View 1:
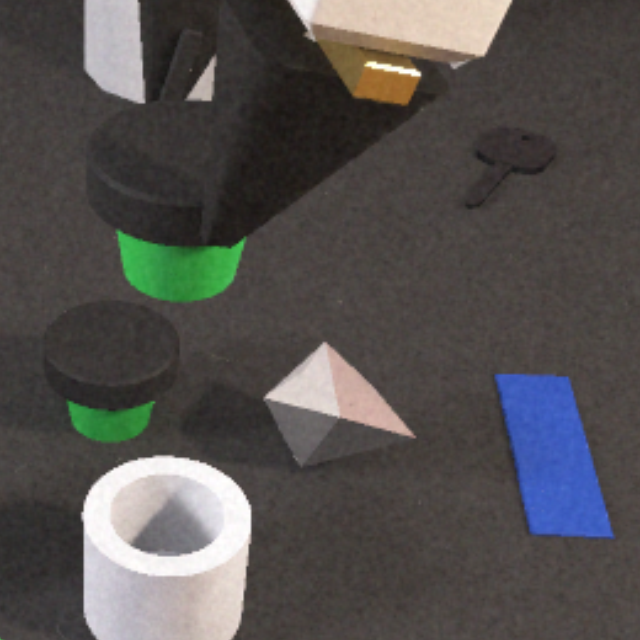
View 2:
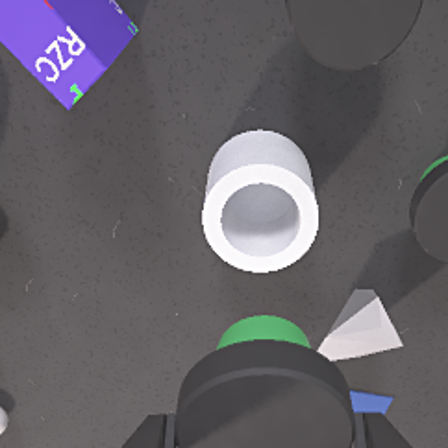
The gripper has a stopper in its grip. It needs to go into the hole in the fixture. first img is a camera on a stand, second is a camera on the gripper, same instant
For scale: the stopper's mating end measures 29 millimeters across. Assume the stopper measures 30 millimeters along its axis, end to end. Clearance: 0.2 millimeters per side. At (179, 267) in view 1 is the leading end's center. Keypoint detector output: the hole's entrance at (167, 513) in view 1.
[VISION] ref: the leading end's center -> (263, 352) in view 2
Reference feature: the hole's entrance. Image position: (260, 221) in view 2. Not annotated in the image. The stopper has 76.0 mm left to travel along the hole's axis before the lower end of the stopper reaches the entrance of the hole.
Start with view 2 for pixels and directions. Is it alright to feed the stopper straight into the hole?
Yes. It's lined up and straight, so push it straight in.
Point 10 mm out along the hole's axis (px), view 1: (168, 485)
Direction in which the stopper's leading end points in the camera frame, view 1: [0.01, 0.73, 0.68]
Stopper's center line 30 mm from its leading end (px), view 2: (264, 438)
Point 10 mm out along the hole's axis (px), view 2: (261, 234)
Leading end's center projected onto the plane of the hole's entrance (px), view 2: (260, 221)
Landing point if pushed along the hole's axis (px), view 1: (166, 514)
